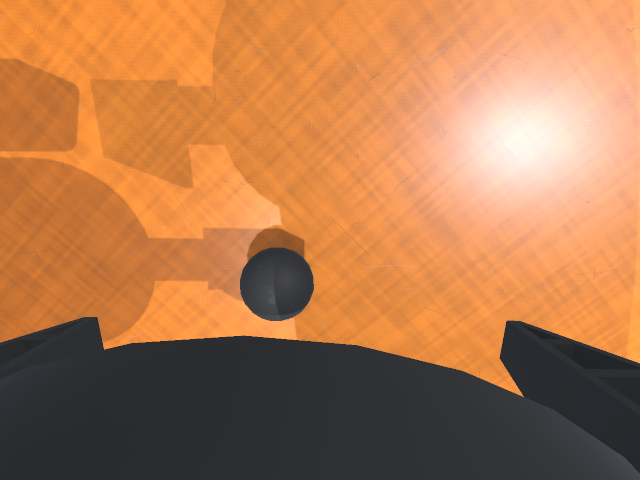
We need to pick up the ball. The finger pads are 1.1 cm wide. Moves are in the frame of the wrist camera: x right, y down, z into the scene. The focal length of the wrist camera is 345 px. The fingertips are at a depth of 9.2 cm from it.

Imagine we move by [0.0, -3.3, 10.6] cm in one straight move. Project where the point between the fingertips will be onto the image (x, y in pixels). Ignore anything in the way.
[312, 228]

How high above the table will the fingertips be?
-2.5 cm

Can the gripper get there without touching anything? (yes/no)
no

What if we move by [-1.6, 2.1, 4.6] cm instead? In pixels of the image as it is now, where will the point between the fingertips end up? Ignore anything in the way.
[268, 356]

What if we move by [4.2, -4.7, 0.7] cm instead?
[448, 168]

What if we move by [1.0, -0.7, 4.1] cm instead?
[333, 289]

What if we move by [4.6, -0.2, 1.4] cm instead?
[454, 319]

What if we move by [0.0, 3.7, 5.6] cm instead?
[308, 387]

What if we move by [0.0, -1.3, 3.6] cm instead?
[307, 274]

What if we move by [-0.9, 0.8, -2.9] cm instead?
[242, 426]
